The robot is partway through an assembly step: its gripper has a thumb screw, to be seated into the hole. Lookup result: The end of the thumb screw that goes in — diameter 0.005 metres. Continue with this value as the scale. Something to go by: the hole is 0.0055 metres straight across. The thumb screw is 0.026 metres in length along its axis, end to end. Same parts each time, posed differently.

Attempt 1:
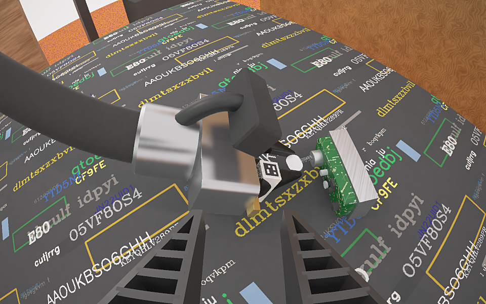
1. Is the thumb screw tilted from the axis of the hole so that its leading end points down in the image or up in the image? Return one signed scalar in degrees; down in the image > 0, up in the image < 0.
-10
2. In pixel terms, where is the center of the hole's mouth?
(312, 159)
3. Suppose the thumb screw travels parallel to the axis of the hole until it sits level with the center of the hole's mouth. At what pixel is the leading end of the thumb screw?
(312, 157)

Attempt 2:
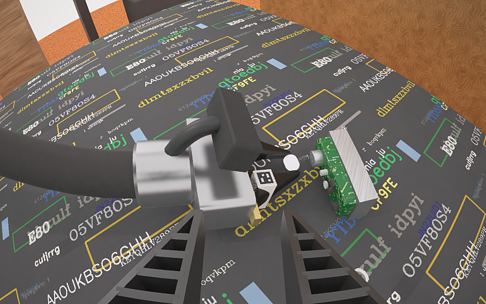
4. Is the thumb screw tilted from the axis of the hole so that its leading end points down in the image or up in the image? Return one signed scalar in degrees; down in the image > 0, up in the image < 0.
-12
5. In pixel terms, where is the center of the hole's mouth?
(312, 159)
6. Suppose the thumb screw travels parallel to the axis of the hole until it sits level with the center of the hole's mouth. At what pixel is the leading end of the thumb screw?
(311, 156)

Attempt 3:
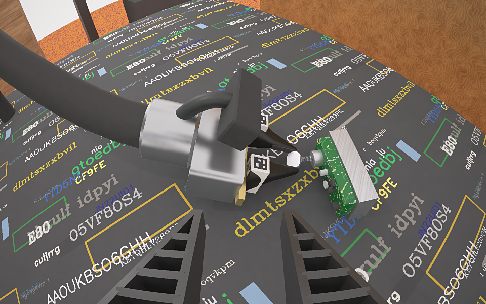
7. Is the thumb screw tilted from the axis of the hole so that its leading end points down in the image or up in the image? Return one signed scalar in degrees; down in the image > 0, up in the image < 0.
3
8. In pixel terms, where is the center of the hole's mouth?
(312, 159)
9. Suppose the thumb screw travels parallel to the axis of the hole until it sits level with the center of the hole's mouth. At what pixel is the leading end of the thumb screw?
(312, 158)

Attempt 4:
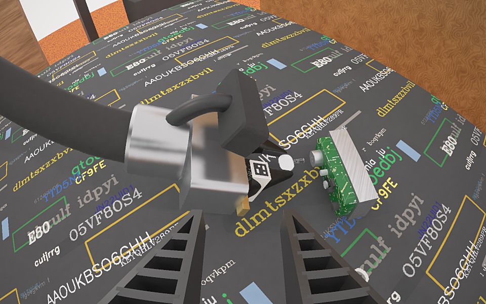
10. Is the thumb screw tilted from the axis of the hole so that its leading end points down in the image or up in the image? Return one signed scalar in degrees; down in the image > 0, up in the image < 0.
0
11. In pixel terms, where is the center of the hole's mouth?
(312, 159)
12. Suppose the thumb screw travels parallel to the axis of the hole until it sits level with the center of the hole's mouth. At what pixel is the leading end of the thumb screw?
(312, 159)

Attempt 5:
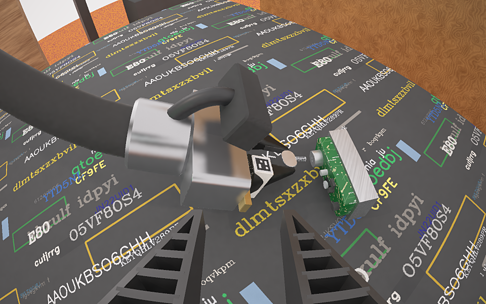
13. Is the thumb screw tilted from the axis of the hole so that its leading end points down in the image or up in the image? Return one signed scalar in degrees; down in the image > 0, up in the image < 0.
7
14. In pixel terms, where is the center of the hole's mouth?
(312, 159)
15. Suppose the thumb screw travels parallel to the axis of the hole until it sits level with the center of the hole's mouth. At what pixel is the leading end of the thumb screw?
(311, 158)

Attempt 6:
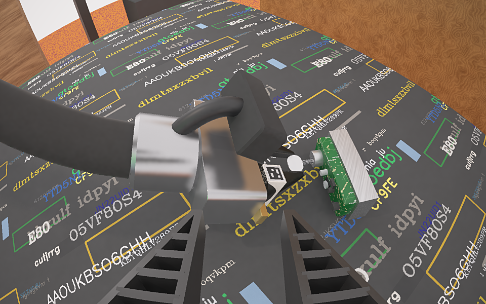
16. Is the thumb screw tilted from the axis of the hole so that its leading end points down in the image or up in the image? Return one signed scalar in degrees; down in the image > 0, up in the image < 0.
0
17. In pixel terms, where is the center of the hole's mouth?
(312, 159)
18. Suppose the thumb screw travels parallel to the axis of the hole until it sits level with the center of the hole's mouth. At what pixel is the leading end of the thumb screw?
(314, 161)

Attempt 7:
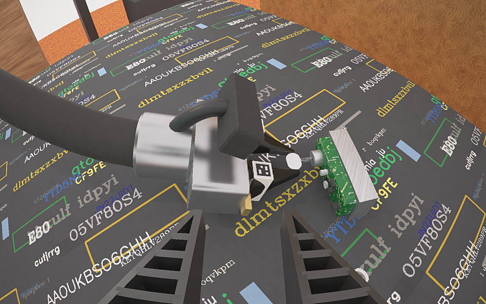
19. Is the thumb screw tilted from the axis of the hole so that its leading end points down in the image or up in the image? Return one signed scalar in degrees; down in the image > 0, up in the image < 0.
0
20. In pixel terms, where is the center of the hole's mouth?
(312, 159)
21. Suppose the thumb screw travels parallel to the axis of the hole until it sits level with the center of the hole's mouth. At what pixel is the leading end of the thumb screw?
(312, 159)

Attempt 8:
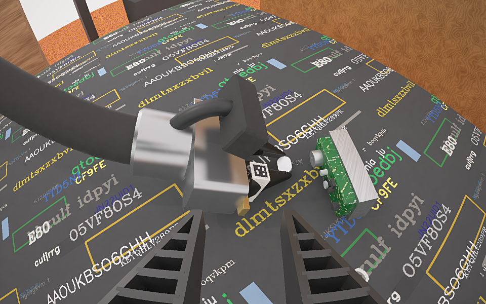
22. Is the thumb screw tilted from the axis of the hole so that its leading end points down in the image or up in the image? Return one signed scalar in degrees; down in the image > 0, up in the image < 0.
-2
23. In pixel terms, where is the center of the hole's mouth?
(312, 159)
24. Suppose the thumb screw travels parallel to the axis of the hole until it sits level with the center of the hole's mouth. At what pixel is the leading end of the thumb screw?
(310, 160)
